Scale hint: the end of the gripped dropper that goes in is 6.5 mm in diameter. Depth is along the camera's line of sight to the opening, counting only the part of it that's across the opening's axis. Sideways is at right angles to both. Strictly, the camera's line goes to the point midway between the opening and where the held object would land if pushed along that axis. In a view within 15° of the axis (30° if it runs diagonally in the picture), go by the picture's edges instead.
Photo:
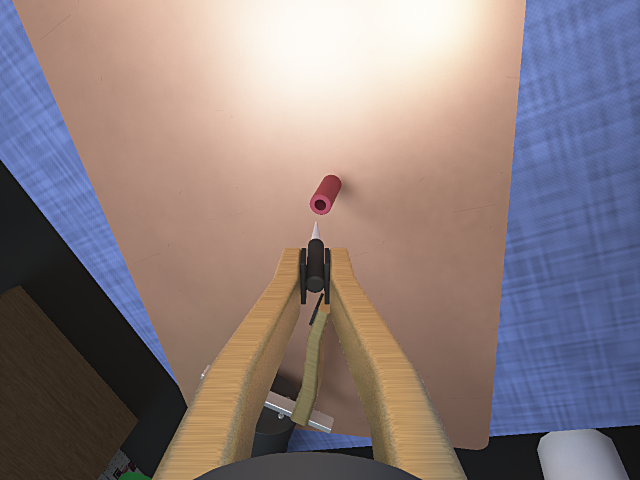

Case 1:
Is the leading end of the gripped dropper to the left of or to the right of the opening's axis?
Right
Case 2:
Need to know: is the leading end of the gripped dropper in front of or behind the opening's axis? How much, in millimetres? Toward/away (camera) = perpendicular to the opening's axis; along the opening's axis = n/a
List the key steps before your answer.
Tip at (316, 222), opening at (320, 205)
Gap along the axis ≈ 12.1 mm
Pushed straight in, it lands at (320, 213)
Its miss has a component of 7.5 px away from the viewer
Scale that way ≈ 1.39 px/mm
Offset = 7.5 / 1.39 = 5.4 mm
Answer: Behind, 5.4 mm
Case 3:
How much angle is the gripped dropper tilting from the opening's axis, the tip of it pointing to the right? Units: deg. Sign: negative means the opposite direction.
-9
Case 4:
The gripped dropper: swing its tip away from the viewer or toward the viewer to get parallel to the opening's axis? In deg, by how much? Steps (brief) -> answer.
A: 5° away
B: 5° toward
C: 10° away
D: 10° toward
Tip at (316, 222)
50 mm back along its center line: (315, 259)
If it were straight, that would be at (293, 266)
The difference has a component of 14.4 px toward the viewer
At about 1.61 px/mm, that's 14.4 / 1.61 = 8.9 mm
Its tail end leans asin(8.9 / 50) = 10° that way, so its tip points away from the viewer
Answer: D
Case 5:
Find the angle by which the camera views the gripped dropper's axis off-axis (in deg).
22°
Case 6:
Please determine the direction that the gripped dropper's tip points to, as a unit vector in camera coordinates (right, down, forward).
[0.00, -0.42, 0.91]
